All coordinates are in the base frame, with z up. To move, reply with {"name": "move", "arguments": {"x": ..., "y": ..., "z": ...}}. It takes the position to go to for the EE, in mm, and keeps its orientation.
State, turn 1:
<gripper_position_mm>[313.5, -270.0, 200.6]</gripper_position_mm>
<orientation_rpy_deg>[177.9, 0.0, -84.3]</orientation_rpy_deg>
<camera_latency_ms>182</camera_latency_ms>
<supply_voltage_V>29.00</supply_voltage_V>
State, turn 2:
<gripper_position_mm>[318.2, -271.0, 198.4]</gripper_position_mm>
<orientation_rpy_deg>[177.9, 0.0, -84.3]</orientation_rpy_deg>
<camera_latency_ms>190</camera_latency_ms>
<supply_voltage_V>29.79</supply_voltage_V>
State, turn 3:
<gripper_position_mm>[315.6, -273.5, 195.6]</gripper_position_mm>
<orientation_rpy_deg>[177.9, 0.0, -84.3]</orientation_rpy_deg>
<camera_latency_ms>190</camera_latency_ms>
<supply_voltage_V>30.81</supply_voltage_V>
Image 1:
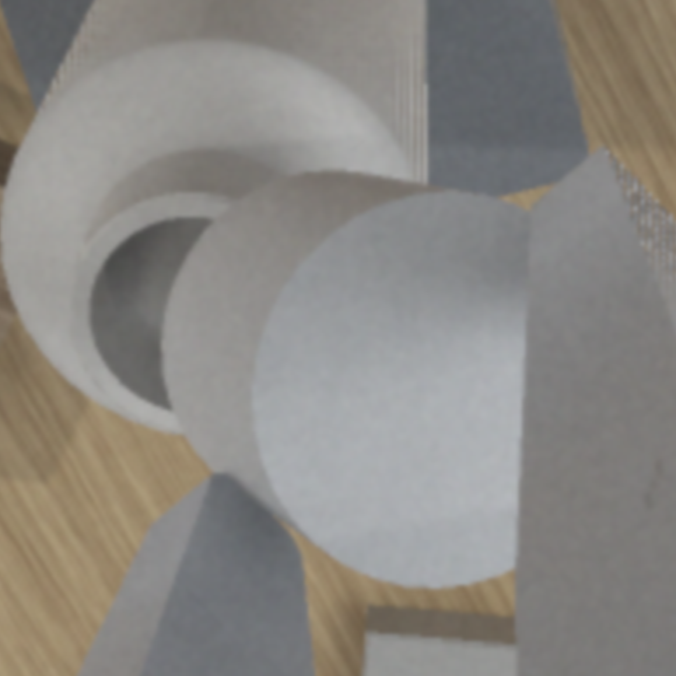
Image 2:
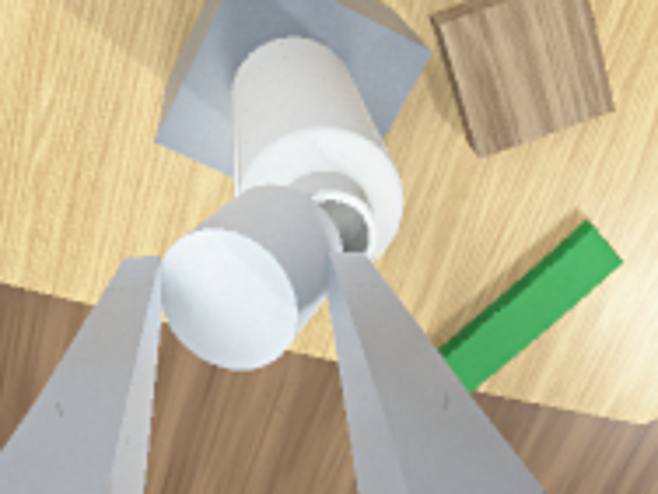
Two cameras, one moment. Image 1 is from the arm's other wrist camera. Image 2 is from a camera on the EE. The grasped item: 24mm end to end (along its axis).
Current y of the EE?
-273.5 mm

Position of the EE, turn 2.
[318.2, -271.0, 198.4]
